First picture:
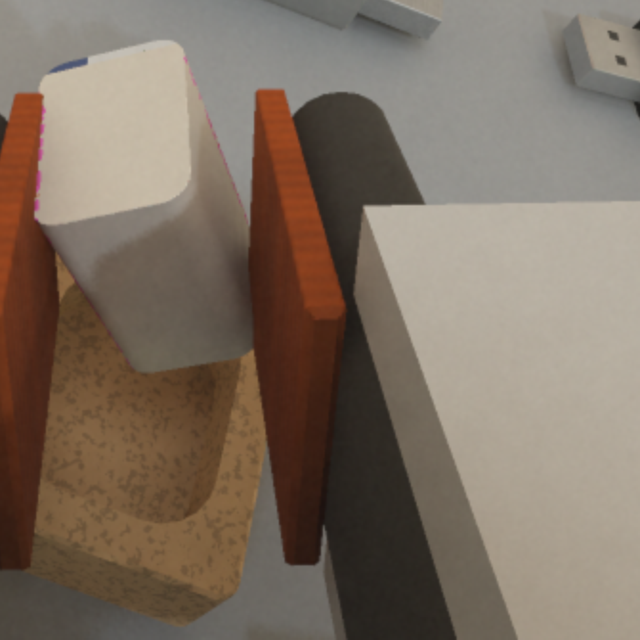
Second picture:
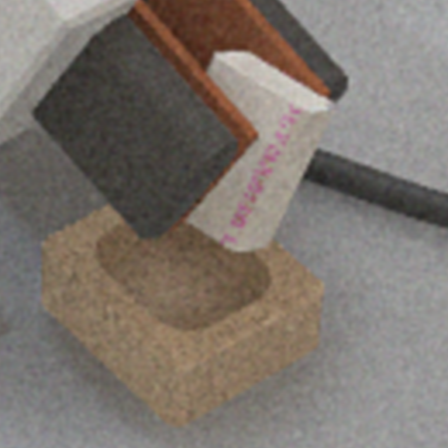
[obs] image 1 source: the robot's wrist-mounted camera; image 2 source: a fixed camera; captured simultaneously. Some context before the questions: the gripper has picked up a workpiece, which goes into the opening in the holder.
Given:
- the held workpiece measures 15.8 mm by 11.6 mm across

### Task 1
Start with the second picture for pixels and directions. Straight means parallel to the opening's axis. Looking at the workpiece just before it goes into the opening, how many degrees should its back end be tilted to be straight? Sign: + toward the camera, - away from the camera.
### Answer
+27°

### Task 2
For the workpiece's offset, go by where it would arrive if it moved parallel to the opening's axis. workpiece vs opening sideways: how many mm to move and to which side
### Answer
3 mm, left

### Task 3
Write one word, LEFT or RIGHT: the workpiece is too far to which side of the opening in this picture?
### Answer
RIGHT

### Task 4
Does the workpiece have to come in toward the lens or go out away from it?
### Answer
out

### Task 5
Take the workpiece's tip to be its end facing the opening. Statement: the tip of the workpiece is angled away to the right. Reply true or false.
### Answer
false

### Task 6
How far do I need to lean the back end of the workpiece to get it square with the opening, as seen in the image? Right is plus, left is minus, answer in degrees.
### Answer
-22°

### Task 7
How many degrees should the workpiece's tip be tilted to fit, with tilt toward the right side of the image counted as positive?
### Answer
22°
